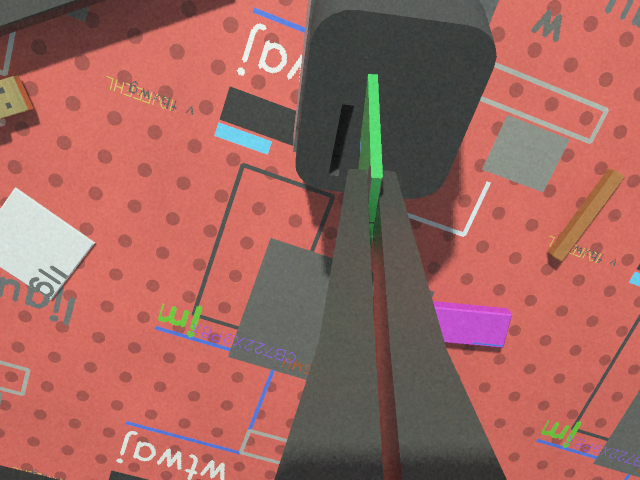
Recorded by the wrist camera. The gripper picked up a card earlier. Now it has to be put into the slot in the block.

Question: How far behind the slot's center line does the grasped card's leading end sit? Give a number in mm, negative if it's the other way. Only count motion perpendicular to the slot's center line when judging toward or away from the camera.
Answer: -16.1

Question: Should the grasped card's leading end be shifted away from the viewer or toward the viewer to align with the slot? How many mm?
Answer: away, 16.1 mm

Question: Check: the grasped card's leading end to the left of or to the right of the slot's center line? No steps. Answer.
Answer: right

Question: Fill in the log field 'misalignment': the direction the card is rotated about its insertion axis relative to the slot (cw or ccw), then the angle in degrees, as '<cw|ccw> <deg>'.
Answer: ccw 5.3

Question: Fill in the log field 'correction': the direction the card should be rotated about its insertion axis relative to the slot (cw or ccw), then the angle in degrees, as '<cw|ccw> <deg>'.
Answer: cw 5.3
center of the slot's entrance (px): [340, 142]
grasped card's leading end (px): [367, 118]
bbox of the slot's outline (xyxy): [328, 104, 354, 176]
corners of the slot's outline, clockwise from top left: [342, 104], [354, 105], [339, 176], [328, 174]
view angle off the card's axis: 37.9°
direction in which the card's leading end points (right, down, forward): [0.04, -0.76, 0.65]
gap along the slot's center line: 10.1 mm
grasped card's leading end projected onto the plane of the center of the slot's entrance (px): [366, 91]
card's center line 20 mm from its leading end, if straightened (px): [369, 180]
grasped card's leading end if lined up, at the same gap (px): [340, 169]
